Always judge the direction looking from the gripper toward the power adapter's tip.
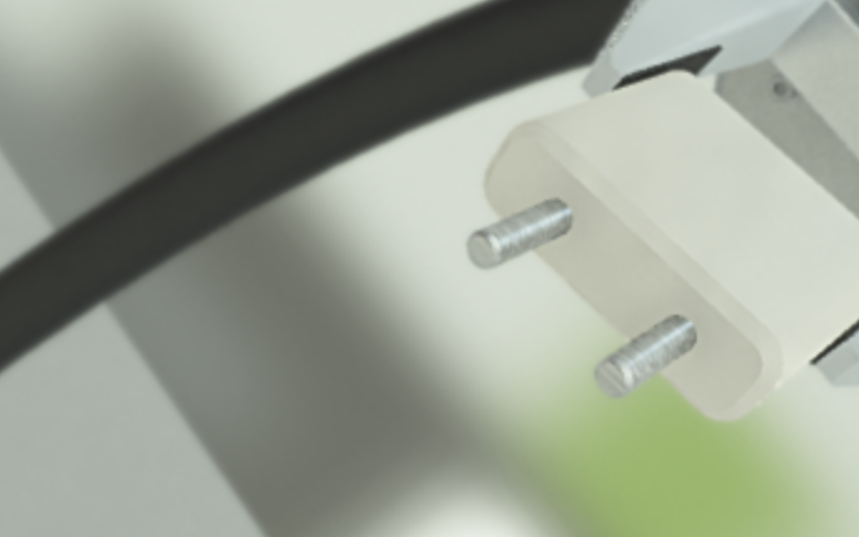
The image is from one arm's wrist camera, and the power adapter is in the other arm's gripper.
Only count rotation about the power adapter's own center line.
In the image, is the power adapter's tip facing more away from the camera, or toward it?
Toward
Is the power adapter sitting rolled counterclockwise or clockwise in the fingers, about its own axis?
Clockwise
